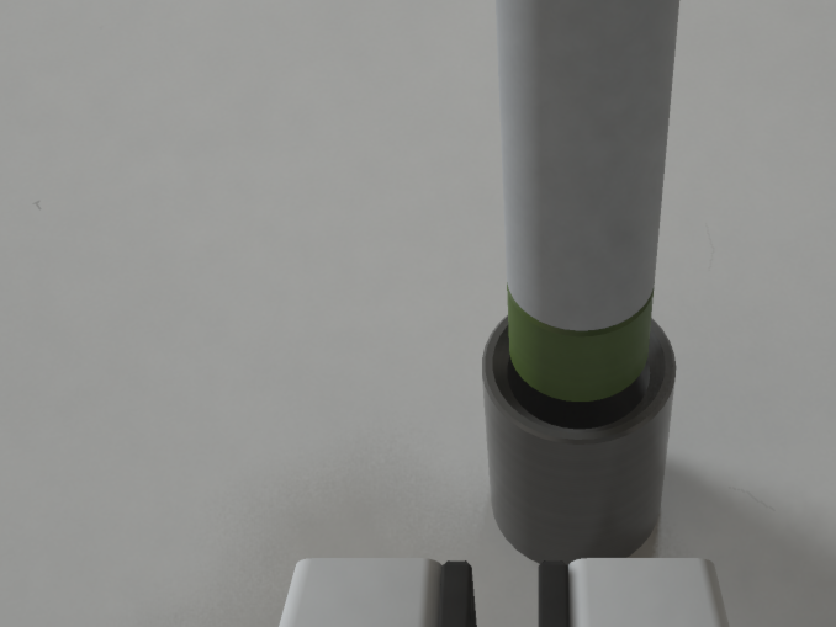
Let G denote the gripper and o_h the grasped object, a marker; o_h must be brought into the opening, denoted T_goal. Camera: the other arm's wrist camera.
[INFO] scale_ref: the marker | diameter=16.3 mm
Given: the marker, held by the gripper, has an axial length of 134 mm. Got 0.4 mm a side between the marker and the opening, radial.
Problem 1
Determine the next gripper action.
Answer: It's lined up and straight, so slide it straight in.

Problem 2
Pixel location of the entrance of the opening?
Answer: [578, 361]

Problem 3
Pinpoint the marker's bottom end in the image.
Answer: [578, 350]

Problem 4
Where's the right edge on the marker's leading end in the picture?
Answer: [639, 352]

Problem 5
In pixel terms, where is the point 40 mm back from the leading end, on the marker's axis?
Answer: [585, 82]

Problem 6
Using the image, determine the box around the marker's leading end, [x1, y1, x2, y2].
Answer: [518, 305, 638, 399]

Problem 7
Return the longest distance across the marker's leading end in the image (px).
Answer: 121 px

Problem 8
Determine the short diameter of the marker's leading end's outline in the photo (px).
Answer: 94 px

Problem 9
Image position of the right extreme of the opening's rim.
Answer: [650, 363]

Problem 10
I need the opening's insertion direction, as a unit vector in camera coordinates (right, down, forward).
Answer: [0.01, 0.70, 0.72]

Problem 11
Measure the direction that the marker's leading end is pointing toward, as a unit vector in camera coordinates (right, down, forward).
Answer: [0.01, 0.70, 0.72]

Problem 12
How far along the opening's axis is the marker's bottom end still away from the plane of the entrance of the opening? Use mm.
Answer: 2.0 mm

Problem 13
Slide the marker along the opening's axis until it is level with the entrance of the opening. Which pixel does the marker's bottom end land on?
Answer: [578, 361]

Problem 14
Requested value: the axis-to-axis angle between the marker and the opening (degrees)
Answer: 0°
